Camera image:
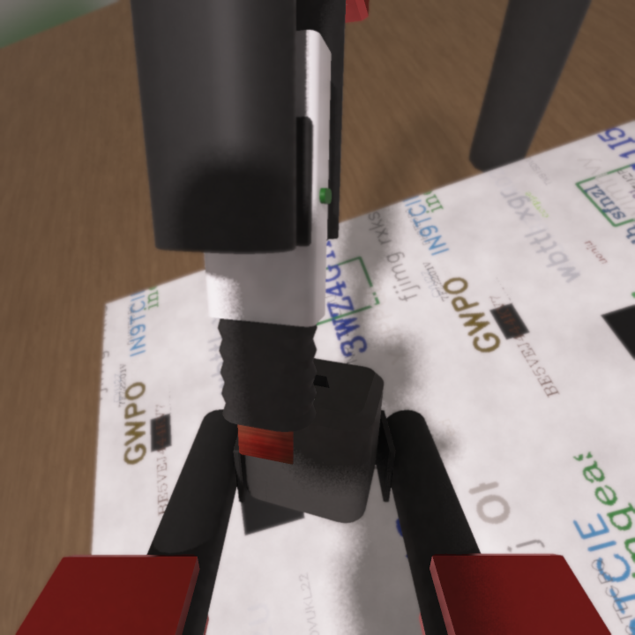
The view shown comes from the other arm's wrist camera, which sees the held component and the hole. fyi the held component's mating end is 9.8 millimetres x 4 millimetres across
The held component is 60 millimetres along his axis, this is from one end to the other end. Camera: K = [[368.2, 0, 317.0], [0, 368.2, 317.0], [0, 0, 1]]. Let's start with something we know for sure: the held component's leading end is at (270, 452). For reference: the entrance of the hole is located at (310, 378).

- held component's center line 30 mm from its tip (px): (266, 279)
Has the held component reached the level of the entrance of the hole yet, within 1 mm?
yes
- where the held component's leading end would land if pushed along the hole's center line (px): (270, 454)
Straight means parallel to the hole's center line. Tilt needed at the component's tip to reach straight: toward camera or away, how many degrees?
Away, 6°
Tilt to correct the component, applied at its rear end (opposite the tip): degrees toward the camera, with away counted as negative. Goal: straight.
6°
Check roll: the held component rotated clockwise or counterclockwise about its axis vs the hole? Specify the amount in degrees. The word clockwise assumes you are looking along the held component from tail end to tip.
counterclockwise, 1 deg
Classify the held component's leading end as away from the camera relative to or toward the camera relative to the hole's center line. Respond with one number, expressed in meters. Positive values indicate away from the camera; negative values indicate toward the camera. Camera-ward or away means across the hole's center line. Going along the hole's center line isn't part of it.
-0.024
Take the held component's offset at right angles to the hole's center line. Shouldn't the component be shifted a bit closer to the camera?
No
